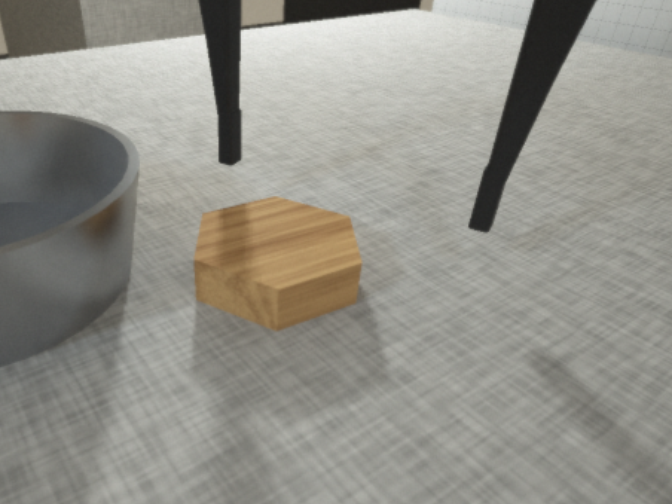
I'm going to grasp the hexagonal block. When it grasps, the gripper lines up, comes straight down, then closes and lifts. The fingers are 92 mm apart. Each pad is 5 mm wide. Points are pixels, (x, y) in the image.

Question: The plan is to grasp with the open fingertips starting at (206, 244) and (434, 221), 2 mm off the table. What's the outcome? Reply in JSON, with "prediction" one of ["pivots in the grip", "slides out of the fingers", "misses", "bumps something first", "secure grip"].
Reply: {"prediction": "bumps something first"}
